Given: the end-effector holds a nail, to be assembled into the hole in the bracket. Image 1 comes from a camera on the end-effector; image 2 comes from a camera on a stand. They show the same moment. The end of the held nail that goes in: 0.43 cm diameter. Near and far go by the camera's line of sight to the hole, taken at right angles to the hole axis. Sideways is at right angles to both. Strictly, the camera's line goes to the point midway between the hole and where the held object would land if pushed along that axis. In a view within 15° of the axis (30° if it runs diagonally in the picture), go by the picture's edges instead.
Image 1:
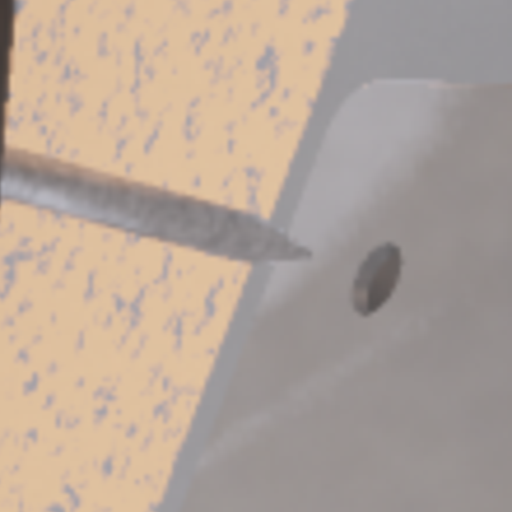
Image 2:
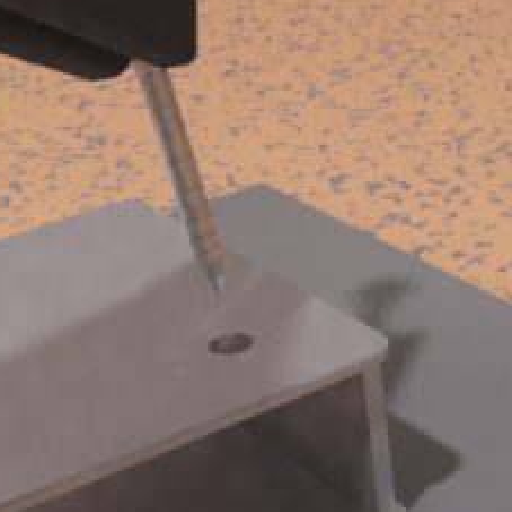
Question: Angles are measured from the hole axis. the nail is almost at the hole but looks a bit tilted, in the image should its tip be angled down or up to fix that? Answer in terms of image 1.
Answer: its tip should be angled down.

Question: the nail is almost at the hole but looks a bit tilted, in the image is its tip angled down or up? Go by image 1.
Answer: its tip is angled up.

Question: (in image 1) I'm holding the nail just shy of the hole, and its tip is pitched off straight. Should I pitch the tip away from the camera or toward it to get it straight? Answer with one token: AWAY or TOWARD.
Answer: TOWARD
